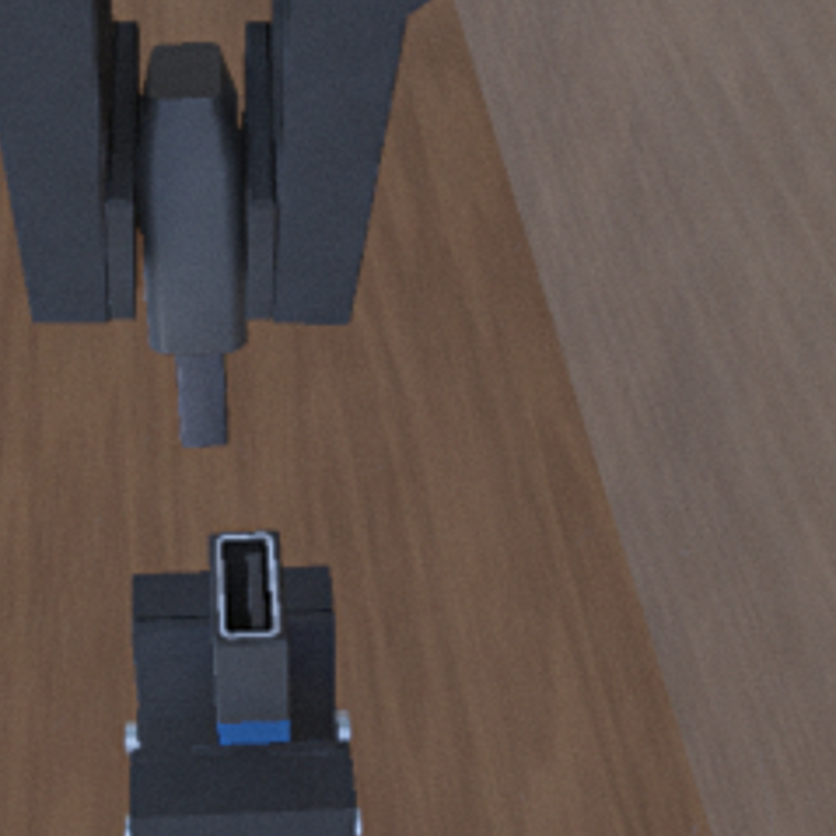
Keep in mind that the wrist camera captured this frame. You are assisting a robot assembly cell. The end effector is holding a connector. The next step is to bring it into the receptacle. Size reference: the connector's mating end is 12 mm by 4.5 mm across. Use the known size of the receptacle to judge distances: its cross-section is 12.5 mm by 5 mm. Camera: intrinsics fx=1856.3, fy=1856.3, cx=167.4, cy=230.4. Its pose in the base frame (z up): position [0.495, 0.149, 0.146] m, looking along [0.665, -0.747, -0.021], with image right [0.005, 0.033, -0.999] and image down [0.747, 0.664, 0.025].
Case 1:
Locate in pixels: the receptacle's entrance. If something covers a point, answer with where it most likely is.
[246, 584]
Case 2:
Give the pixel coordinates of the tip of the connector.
[205, 408]
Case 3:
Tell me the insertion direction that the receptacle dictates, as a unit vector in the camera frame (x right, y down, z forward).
[0.05, 0.77, 0.63]
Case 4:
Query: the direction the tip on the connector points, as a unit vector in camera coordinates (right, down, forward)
[0.06, 0.83, 0.55]
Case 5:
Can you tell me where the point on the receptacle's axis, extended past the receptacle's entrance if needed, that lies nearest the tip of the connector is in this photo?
[241, 442]
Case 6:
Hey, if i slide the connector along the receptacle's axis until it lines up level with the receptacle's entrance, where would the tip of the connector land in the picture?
[213, 550]
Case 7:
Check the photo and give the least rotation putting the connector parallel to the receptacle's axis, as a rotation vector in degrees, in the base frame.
[0, 0, -6]
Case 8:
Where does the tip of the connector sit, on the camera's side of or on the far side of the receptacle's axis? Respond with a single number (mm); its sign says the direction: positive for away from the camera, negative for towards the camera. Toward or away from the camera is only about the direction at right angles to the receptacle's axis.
+5
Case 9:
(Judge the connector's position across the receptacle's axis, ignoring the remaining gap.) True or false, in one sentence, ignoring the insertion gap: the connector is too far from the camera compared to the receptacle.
True, it is too far from the camera.
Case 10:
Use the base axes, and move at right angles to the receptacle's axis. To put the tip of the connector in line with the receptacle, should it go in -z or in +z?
-z
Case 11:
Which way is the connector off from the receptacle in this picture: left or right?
left
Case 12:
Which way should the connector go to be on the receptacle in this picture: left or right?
right
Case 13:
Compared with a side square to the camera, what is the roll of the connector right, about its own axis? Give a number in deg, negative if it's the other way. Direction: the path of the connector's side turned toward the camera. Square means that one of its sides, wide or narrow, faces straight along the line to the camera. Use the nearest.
-2
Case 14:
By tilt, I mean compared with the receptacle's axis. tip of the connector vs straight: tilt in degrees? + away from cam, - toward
-6°
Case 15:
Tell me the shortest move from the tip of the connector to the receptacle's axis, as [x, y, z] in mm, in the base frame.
[-0.3, 4.8, -3.2]
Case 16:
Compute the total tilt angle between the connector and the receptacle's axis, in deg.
6°
